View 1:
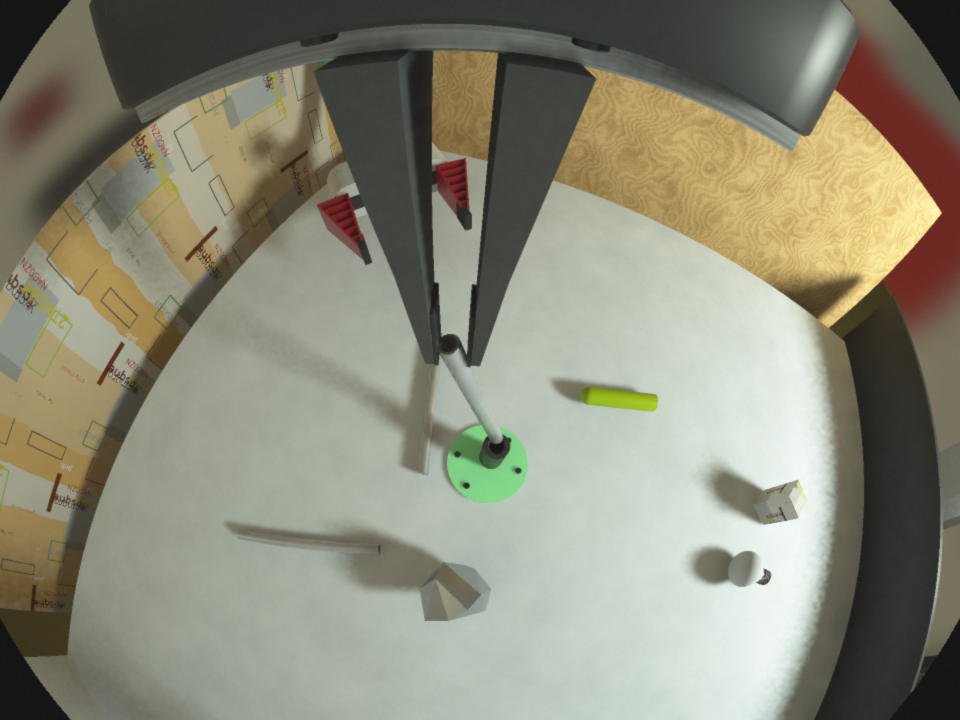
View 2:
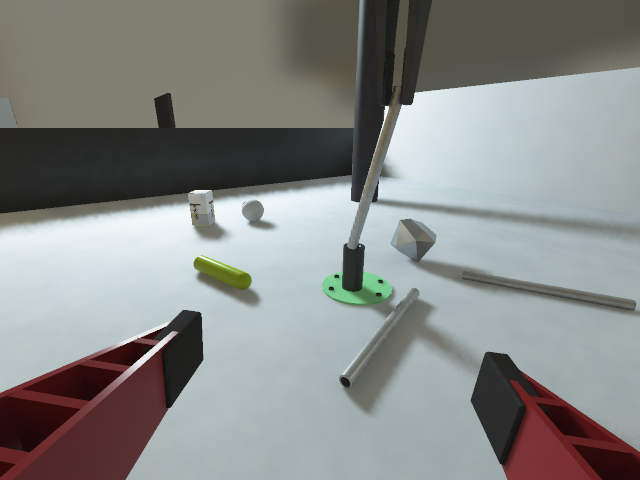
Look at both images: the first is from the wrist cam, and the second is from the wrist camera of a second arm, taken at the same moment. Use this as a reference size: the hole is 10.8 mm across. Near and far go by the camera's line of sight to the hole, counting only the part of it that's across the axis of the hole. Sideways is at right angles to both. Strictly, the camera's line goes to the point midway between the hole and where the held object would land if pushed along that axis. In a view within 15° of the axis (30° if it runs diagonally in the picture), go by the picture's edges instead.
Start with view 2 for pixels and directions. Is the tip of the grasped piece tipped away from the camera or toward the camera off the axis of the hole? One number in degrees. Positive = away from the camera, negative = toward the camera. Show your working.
If it were straight, the grasped piece would be seen about 70° from end-on
It's seen about 65° from end-on
Its back end leans 70 - 65 = 5° toward the camera, so its tip points away from the camera
Answer: 5

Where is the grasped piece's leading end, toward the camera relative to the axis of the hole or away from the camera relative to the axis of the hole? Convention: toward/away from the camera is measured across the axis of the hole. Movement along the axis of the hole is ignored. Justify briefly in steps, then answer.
View 2: tip at [351, 246], hole at [354, 246]
View 1: tip at [496, 437], hole at [496, 445]
Let g be the gap along the axis, d the offset away from view 2's camera, and s the offset to the right in view 2
s ≈ -2.1 mm
In view 2 it looks -0.7 mm out along the axis: 0.94 g + 0.35 d = -0.7
In view 1 it looks -2.9 mm across the axis (right is positive): 0.76 d - 0.65 s = -2.9
Solving: g = 1.3 mm, d = -5.6 mm
Answer: toward

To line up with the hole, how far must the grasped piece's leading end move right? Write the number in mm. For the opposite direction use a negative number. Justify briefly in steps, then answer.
Tip at [351, 246], hole at [354, 246]
Gap along the axis ≈ 1.3 mm
Pushed straight in, it lands at [351, 248]
Its miss has a component of 2.3 px left
Scale that way ≈ 1.1 px/mm
Offset = 2.3 / 1.1 = 2.1 mm
Answer: 2.1

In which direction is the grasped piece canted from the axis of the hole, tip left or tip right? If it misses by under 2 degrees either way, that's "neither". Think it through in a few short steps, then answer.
Tip at [351, 246]
50 mm back along its center line: [367, 195]
If it were straight, that would be at [354, 191]
The difference has a component of 13.3 px right
At about 1.2 px/mm, that's 13.3 / 1.2 = 11.1 mm
Its back end leans asin(11.1 / 50) = 13° that way, so its tip points left
Answer: left
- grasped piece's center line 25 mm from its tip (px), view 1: [491, 427]
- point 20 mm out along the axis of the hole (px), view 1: [500, 438]
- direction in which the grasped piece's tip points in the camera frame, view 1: [0.18, 0.46, 0.87]
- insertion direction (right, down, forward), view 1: [-0.07, 0.47, 0.88]
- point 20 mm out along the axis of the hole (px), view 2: [355, 225]
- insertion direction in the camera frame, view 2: [0.00, 0.94, 0.35]
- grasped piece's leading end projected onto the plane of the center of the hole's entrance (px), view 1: [496, 437]

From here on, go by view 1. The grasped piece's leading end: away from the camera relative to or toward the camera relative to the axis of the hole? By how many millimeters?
away, 5.2 mm

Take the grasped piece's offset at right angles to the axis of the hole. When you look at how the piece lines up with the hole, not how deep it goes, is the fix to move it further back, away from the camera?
No

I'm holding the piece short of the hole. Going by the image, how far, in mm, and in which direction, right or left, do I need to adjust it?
2.8 mm, right

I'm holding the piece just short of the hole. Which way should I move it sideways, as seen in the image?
Right.
